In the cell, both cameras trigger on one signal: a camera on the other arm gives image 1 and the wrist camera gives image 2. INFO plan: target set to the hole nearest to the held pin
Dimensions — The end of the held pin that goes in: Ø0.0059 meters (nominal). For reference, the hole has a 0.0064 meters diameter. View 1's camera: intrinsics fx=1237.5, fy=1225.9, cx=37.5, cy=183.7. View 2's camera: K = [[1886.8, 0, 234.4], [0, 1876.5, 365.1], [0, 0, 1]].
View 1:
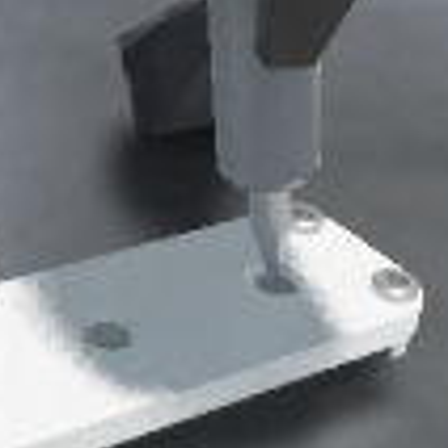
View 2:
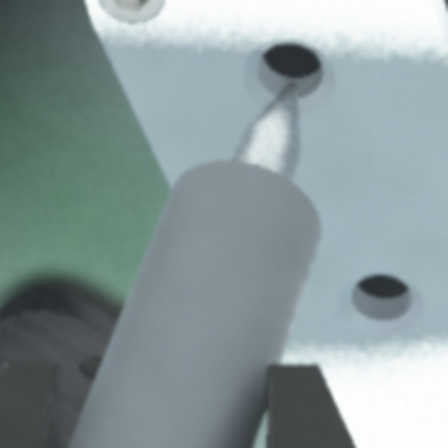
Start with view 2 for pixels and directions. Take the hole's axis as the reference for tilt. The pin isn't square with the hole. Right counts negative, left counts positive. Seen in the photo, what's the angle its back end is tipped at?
6°
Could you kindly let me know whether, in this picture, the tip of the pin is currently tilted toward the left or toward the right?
The tip is tilted toward the right.
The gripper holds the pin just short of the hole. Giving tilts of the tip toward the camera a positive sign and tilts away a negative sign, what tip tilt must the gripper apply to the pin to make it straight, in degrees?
-10°
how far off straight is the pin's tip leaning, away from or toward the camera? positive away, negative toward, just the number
-10°
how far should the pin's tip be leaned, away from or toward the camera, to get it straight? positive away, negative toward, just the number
+10°
